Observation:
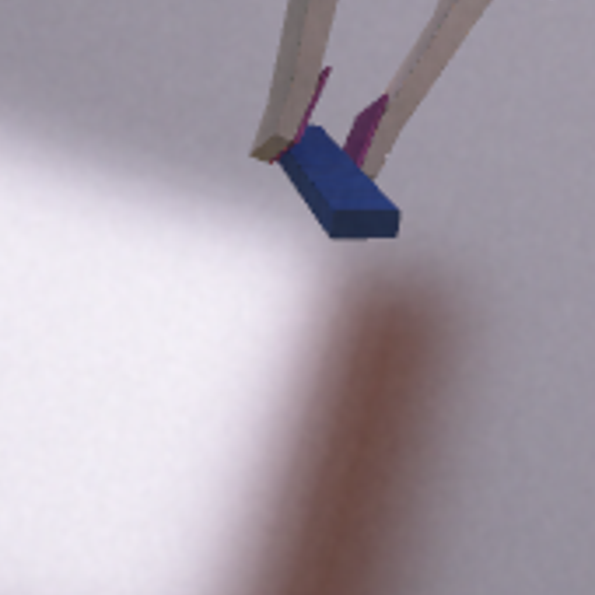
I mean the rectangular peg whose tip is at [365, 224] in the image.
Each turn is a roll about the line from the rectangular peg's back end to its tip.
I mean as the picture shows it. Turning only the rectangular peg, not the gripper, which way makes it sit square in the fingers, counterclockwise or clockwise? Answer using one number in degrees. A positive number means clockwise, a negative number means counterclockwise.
20

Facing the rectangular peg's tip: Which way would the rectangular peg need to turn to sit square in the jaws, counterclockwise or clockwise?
clockwise
